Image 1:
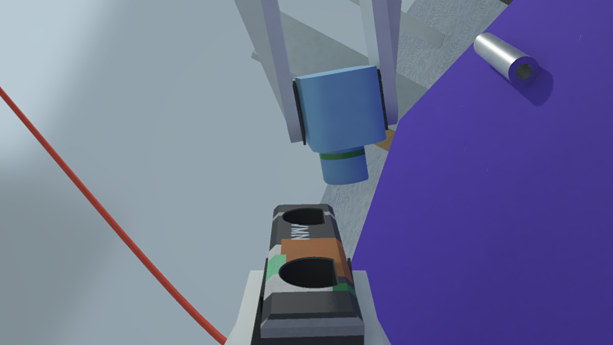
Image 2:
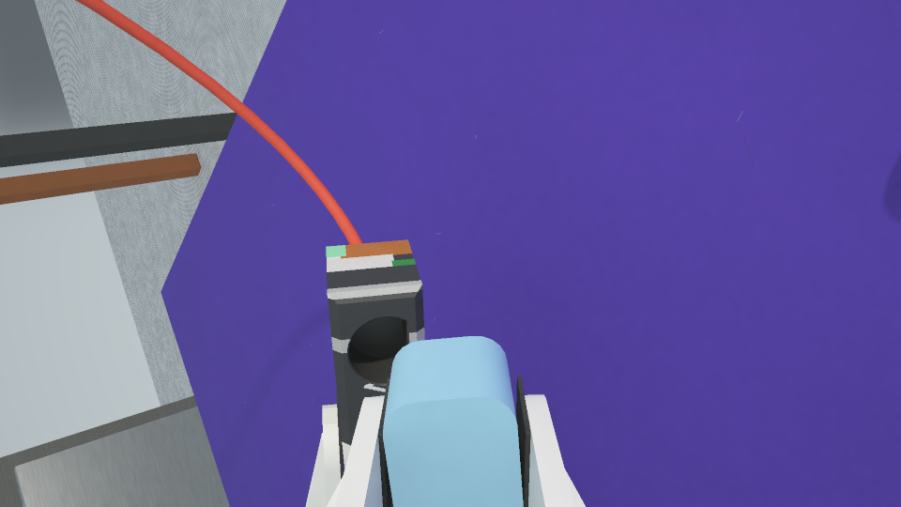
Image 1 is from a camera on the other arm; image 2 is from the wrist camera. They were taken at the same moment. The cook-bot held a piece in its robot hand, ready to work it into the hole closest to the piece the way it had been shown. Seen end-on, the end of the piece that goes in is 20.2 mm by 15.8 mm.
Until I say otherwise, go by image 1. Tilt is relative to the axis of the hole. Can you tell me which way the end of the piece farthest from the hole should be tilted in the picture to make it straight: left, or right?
Right
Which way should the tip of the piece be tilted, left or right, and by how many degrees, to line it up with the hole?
Left, 9 degrees
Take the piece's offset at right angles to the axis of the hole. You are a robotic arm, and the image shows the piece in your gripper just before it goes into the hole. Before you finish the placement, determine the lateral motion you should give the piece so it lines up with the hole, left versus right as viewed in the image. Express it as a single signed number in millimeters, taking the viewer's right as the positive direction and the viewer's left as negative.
-16 mm
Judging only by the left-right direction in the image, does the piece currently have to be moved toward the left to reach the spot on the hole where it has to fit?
Yes
